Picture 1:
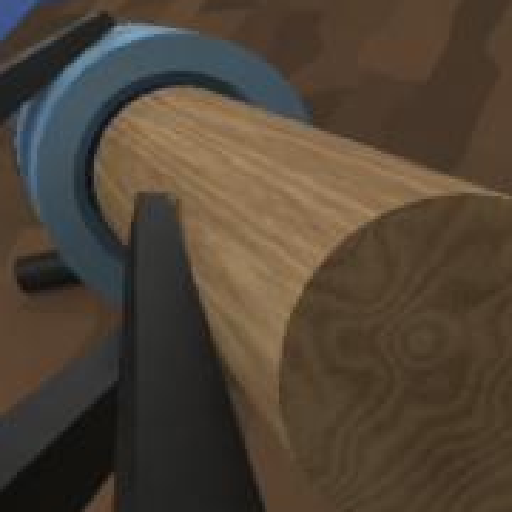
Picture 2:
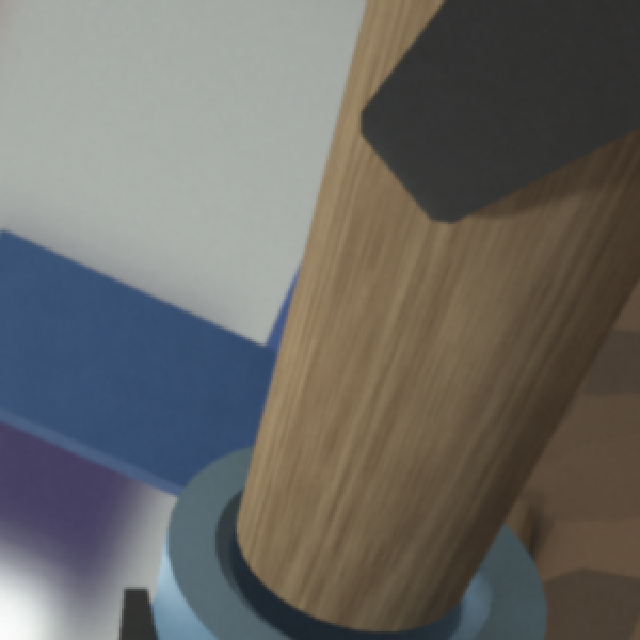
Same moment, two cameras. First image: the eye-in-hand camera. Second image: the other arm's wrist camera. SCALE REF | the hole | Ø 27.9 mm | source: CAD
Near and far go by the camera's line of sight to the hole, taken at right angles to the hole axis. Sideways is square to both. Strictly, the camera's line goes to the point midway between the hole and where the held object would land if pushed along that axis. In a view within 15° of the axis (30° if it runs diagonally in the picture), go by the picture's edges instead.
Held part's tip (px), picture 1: (181, 174)
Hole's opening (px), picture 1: (177, 175)
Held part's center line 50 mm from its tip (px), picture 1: (285, 249)
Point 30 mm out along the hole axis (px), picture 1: (230, 214)
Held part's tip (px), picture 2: (350, 542)
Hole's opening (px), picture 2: (349, 556)
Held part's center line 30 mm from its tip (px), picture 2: (435, 323)
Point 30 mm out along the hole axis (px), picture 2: (434, 344)
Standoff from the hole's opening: 2.1 mm
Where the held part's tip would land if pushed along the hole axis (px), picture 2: (345, 554)
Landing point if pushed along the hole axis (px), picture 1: (178, 172)
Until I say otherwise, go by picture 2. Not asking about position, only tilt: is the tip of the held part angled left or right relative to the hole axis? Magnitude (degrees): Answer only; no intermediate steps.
0°
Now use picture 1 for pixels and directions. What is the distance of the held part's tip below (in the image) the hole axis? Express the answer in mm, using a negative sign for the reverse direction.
-0.5
